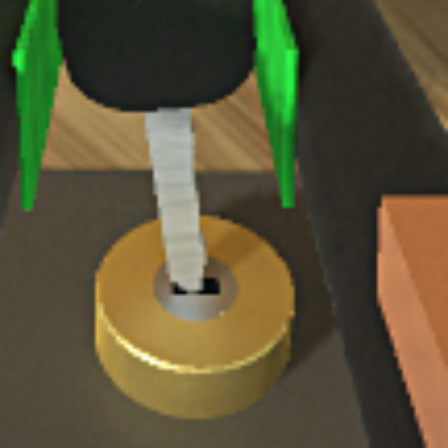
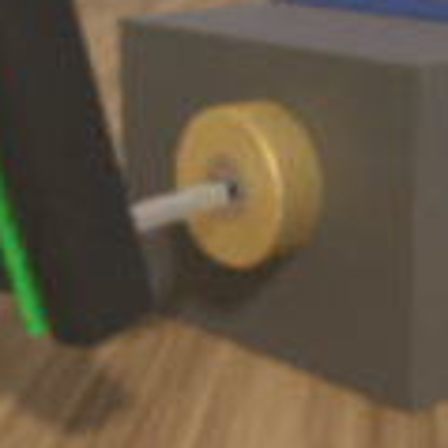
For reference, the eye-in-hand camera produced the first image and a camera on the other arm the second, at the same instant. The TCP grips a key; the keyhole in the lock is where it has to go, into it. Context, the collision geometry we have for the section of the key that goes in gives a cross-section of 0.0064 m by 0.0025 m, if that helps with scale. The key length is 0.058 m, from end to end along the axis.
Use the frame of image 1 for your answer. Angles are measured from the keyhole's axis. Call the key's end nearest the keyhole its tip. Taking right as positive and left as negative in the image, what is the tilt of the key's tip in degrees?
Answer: 8°
